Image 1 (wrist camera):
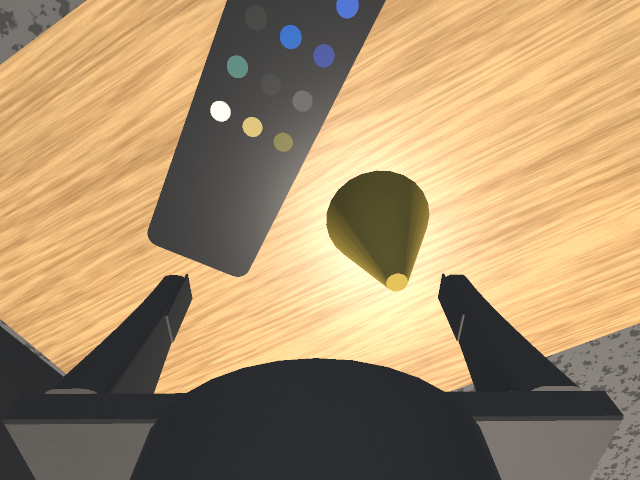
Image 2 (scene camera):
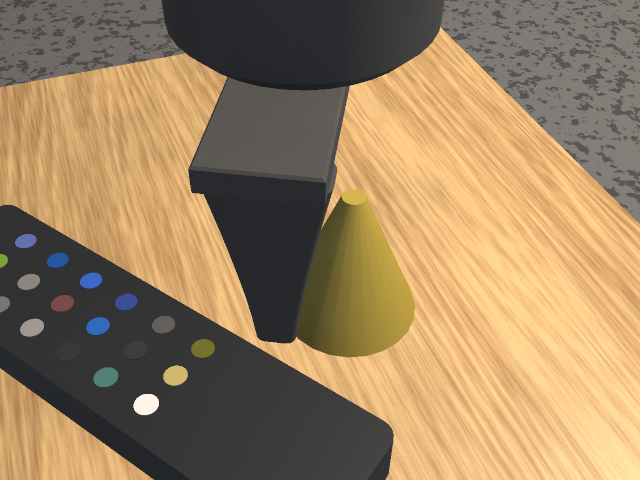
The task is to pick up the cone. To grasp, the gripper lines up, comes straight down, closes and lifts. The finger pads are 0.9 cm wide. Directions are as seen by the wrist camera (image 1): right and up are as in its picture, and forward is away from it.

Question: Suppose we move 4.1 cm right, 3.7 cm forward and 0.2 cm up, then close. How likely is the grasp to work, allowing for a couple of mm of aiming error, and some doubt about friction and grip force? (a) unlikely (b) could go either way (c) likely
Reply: b
